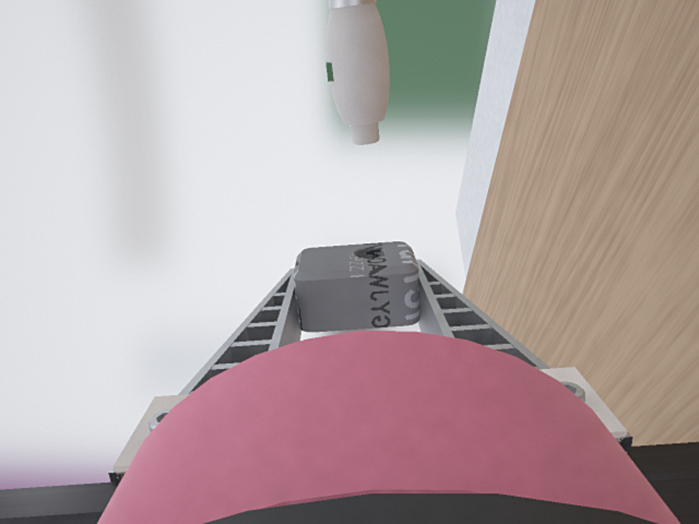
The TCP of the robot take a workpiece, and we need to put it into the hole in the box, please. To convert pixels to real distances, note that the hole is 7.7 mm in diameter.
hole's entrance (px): (369, 252)
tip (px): (365, 141)
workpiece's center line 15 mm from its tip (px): (359, 77)
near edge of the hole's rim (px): (370, 257)
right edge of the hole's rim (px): (384, 251)
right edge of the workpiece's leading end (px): (379, 140)
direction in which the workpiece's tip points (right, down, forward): [0.11, 0.90, 0.43]
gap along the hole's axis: 28 mm
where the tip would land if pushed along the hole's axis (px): (372, 250)
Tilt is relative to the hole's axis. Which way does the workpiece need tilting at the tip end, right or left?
Left
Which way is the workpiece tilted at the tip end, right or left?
Right
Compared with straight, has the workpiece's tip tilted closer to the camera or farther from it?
Farther from the camera.
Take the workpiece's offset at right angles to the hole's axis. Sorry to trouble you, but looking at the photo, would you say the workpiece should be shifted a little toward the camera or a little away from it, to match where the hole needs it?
toward
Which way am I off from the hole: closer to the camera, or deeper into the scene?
Deeper into the scene.
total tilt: 4.0°
